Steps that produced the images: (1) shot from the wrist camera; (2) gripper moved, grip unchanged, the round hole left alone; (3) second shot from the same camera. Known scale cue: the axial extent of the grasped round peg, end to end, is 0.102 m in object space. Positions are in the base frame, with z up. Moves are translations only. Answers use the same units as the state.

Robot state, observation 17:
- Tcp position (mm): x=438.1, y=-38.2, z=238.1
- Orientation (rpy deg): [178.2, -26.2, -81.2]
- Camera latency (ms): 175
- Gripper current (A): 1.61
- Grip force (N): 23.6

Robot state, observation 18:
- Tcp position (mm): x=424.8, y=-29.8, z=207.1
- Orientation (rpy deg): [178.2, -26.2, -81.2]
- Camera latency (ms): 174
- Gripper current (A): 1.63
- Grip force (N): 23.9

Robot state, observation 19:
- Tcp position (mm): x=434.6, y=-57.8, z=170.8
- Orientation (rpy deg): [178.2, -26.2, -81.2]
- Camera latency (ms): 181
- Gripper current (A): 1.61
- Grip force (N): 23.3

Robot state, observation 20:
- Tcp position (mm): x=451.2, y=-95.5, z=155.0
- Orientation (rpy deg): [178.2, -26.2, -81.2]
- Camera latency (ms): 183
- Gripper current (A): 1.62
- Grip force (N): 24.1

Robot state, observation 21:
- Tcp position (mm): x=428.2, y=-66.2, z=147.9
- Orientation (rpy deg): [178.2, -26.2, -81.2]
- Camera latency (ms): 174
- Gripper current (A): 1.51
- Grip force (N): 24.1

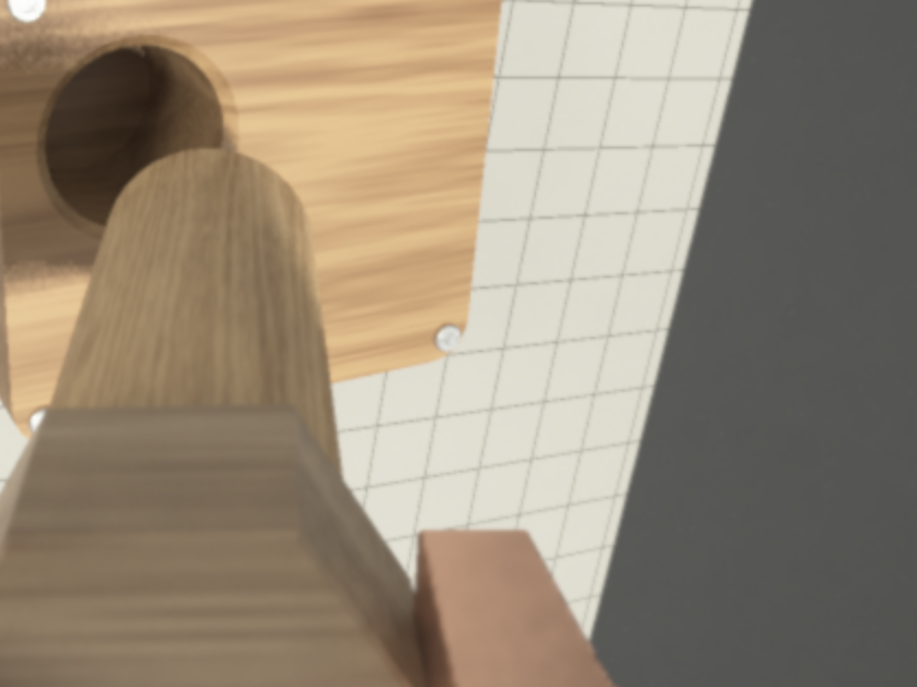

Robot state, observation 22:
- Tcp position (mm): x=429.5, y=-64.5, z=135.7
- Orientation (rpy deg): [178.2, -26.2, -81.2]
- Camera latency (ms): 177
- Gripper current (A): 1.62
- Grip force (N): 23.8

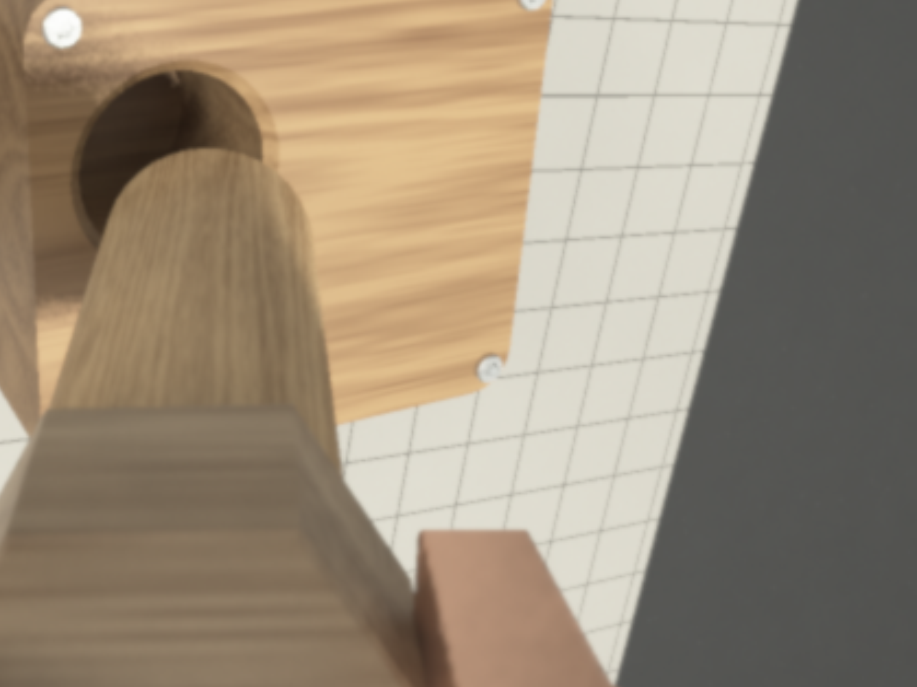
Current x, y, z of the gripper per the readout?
x=429.5, y=-64.5, z=135.7
